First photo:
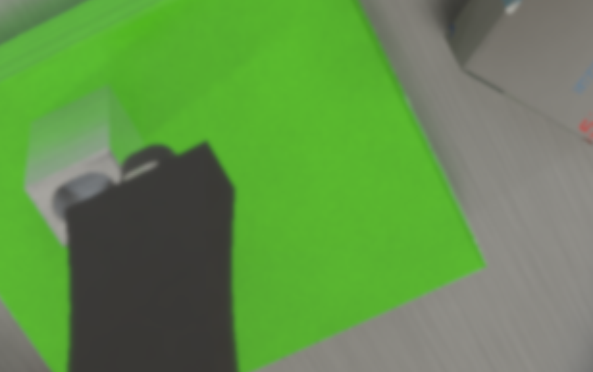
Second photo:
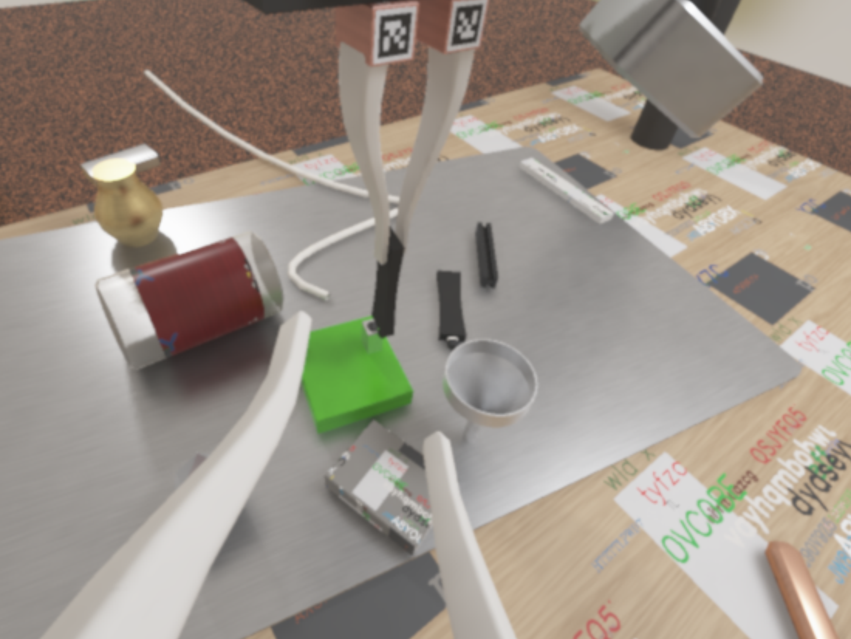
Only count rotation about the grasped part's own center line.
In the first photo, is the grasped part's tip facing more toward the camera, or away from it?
away

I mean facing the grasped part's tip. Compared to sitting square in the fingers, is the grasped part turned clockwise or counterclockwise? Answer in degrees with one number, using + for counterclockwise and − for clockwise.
13

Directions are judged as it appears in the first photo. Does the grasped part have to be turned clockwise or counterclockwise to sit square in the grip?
counterclockwise
